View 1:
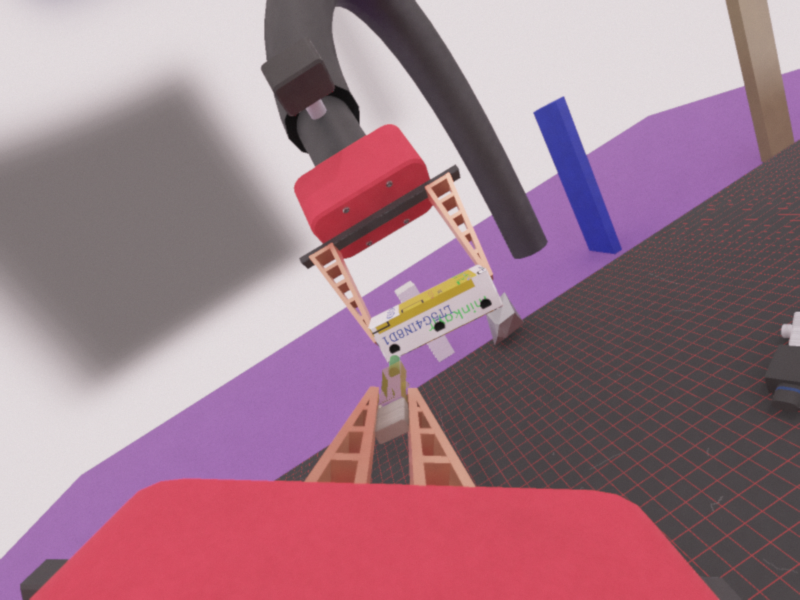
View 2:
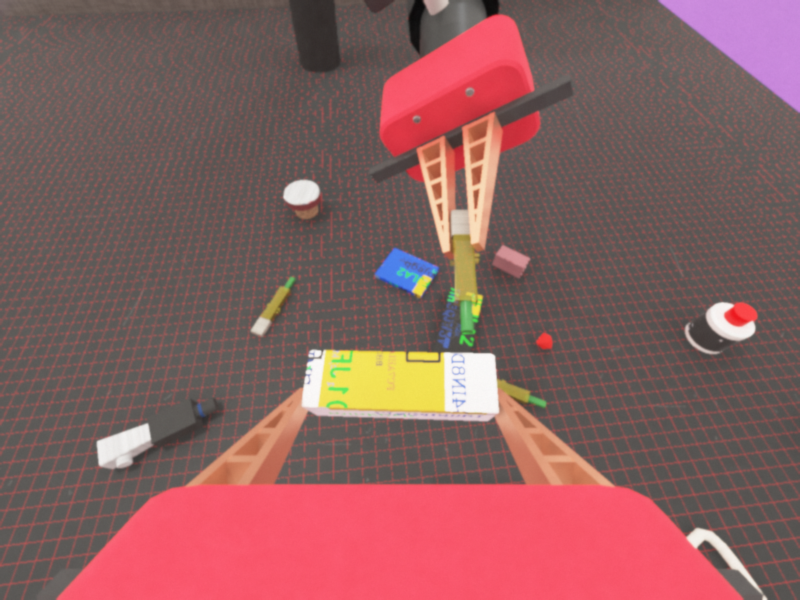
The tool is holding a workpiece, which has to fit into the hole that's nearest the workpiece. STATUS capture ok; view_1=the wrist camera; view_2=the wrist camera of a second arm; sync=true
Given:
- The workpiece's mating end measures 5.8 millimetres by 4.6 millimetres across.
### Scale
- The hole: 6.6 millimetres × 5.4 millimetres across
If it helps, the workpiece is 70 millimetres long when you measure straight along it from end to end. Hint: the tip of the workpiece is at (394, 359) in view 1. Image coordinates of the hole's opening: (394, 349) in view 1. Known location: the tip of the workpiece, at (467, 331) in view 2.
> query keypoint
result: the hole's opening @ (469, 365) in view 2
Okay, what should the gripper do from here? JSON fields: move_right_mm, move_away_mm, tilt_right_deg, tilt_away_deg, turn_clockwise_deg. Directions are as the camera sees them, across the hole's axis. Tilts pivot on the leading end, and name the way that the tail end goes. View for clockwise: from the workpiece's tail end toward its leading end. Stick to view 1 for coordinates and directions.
{"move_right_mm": -0.2, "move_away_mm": -0.3, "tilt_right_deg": 0, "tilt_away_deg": 0, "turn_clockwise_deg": 0}
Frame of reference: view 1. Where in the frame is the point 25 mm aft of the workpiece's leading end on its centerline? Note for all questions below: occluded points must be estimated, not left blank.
(394, 378)
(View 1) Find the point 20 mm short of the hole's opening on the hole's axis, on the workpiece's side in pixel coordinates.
(394, 361)
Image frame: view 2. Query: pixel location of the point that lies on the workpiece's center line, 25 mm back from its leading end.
(465, 285)
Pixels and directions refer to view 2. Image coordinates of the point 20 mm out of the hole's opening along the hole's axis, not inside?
(467, 323)
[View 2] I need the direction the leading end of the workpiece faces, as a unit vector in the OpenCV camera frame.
[-0.04, 0.90, -0.43]
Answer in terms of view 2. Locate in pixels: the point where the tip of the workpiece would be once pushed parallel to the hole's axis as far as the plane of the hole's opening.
(468, 365)
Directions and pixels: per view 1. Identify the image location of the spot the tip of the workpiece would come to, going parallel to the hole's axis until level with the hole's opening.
(395, 349)
